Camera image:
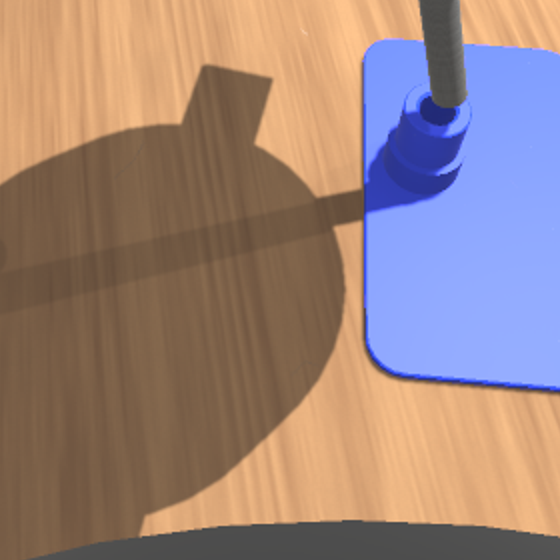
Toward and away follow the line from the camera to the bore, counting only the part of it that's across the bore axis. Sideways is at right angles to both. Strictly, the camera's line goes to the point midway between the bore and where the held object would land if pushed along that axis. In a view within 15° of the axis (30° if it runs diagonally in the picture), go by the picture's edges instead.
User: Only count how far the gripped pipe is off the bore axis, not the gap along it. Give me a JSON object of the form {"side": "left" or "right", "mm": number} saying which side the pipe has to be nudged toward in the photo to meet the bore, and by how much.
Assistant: {"side": "left", "mm": 1.7}
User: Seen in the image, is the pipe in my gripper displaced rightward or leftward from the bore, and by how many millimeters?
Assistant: Rightward, 1.7 mm
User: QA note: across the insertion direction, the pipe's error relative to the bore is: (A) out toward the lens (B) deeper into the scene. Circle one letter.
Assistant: A
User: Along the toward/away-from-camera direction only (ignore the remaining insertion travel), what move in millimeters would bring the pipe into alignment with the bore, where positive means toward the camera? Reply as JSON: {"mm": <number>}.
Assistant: {"mm": -2.1}
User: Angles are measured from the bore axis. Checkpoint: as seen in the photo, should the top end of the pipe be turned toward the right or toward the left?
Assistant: right
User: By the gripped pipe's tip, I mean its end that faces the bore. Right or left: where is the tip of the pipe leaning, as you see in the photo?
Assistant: right
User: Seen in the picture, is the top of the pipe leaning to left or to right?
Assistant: left
